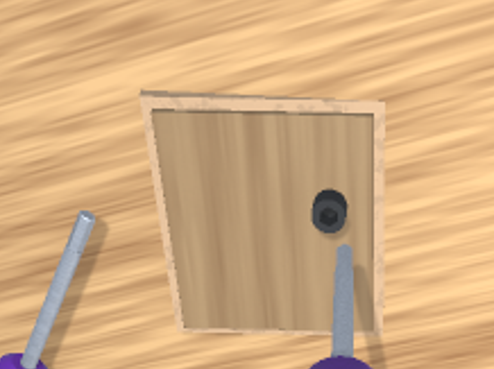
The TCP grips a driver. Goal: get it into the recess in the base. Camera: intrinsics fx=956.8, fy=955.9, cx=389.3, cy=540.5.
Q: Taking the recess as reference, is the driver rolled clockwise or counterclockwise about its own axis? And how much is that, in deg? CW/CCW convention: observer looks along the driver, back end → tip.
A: Unclear from this view: probably between 14° clockwise and 18° counterclockwise. I'd look again from closer, or from another side.
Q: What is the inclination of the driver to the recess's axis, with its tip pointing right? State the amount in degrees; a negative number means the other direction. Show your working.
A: Tip at (344, 251)
30 mm back along its center line: (342, 322)
If it were straight, that would be at (335, 321)
The difference has a component of 7.5 px right
At about 5.09 px/mm, that's 7.5 / 5.09 = 1.5 mm
Its back end leans asin(1.5 / 30) = 3° that way, so its tip points left
Answer: -3
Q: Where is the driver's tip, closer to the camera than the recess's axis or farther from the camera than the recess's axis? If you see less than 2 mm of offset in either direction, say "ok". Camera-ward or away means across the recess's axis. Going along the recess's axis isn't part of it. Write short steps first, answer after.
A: Tip at (344, 251), recess at (328, 216)
Gap along the axis ≈ 14.3 mm
Pushed straight in, it lands at (348, 223)
Its miss has a component of 2.6 px farther from the camera
Scale that way ≈ 4.13 px/mm
Offset = 2.6 / 4.13 = 0.6 mm
Answer: ok
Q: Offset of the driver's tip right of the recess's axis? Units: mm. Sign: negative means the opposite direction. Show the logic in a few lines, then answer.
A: Tip at (344, 251), recess at (328, 216)
Gap along the axis ≈ 14.3 mm
Pushed straight in, it lands at (348, 223)
Its miss has a component of 20.8 px right
Scale that way ≈ 4.36 px/mm
Offset = 20.8 / 4.36 = 4.8 mm
Answer: +4.8
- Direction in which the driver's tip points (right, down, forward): [-0.02, -0.69, 0.73]
